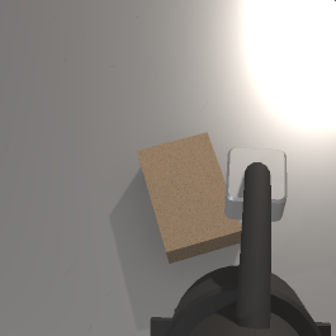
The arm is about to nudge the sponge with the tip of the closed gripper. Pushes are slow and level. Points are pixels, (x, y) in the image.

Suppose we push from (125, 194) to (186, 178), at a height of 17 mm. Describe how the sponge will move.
It slides, and turns clockwise by about 20° (seen from above).
